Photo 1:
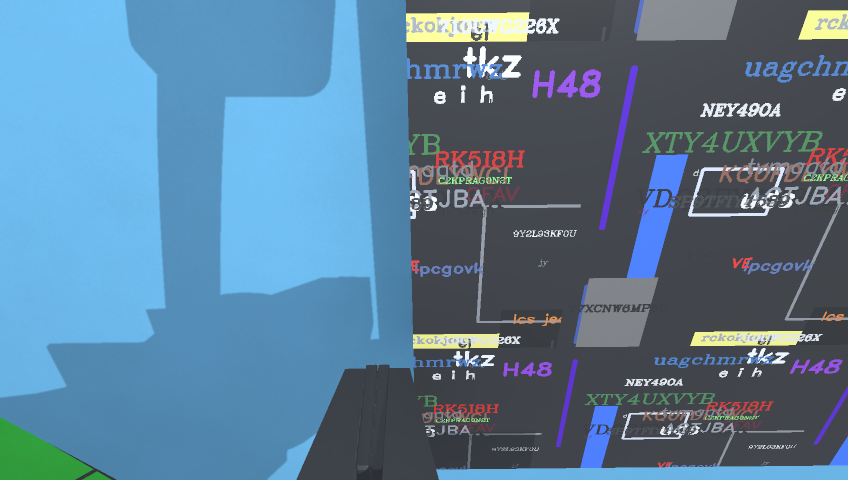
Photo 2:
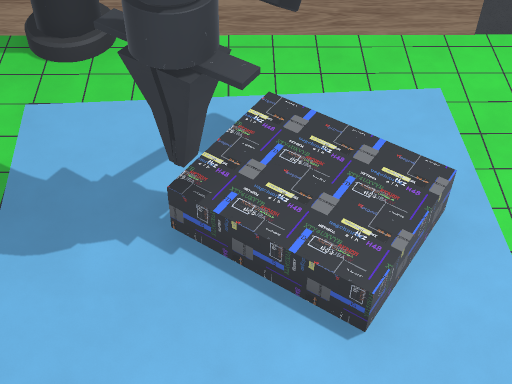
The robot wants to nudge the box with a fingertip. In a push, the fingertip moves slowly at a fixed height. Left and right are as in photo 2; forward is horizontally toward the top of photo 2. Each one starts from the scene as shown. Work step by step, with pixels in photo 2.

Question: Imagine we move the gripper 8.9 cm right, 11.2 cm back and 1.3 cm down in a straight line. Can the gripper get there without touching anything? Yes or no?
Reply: Path of the gripper's tip: (183, 158) to (308, 290)
Height above the table: 4.5 cm to 3.3 cm
After 1.0 cm, a finger hits the box at (199, 161).
Answer: No

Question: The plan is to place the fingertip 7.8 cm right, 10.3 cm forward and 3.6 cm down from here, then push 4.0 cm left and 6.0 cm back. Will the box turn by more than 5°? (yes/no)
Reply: Center of mass: (312, 199)
Path: (281, 109) to (235, 155)
Looking along the push, its line passes 8.4 cm right of the center of mass.
Pushing on the right turns it counterclockwise.
Answer: yes
